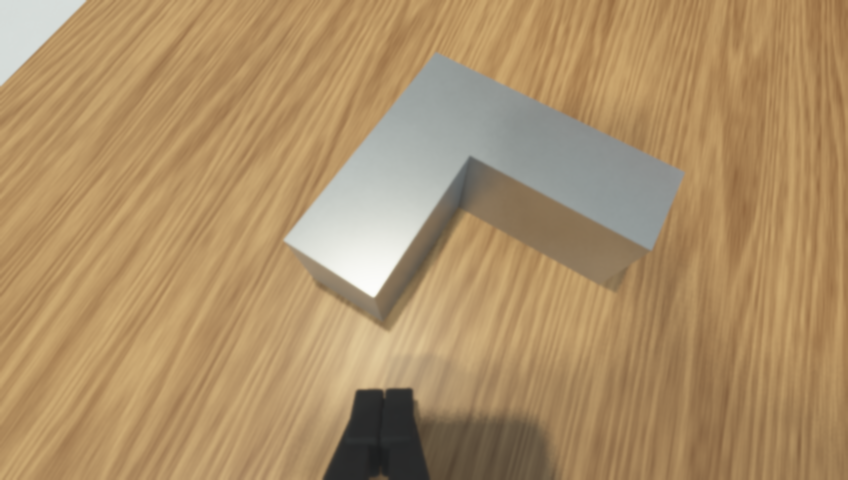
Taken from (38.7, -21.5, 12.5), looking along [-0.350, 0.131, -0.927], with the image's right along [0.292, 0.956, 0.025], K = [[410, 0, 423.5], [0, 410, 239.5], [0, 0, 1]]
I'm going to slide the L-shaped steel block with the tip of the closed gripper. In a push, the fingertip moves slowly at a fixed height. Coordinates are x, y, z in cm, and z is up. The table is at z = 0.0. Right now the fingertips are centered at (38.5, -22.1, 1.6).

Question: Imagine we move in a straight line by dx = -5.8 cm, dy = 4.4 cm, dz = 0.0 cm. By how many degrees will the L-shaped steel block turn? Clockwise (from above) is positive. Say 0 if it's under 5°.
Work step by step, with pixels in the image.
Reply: The push goes from (384, 404) to (475, 165).
In the image, it goes mostly up.
The center of mass is at (471, 188).
The push's line passes through the center of mass.
Pushing up, through the center of mass, slides it with almost no turn.
Answer: 0
